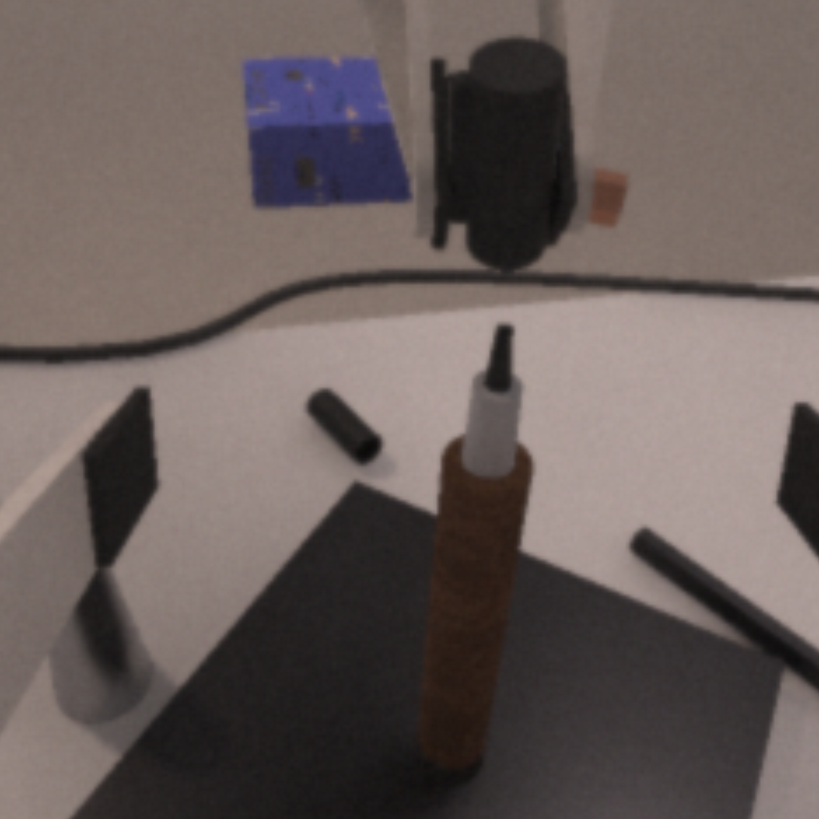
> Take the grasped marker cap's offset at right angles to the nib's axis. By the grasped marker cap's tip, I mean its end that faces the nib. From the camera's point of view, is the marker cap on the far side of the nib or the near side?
The far side
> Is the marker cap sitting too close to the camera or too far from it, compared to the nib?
Too far
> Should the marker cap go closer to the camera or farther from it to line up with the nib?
Closer
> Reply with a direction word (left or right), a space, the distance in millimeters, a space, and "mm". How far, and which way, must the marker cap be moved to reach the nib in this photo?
right 1.4 mm
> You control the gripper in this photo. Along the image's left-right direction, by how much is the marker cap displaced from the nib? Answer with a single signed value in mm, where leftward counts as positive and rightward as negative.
+1.4 mm
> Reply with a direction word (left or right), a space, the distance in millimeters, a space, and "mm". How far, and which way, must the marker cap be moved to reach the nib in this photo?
right 1.4 mm
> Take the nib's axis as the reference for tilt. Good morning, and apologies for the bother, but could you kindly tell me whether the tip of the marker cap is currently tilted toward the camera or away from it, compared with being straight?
Away
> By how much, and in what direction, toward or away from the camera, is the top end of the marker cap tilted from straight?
15° toward the camera
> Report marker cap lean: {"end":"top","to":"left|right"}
{"end":"top","to":"left"}
